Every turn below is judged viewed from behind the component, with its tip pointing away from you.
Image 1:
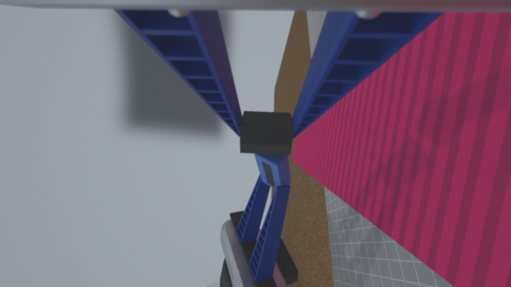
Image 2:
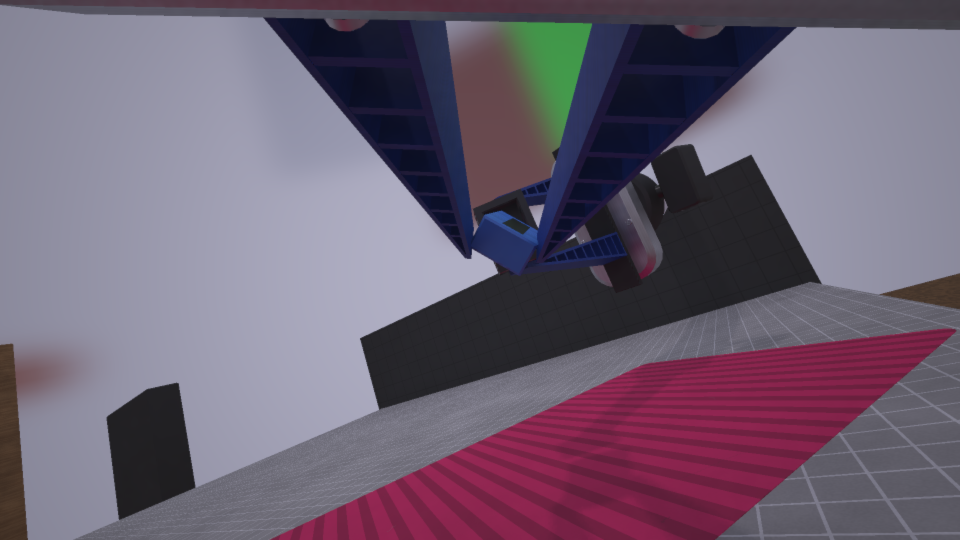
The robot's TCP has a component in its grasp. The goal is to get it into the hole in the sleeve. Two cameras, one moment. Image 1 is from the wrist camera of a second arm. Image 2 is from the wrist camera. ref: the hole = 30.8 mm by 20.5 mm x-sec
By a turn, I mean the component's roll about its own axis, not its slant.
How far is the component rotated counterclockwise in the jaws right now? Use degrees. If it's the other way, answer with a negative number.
-25

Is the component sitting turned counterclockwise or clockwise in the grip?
Clockwise

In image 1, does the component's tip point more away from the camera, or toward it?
Toward

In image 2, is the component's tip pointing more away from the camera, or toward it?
Away
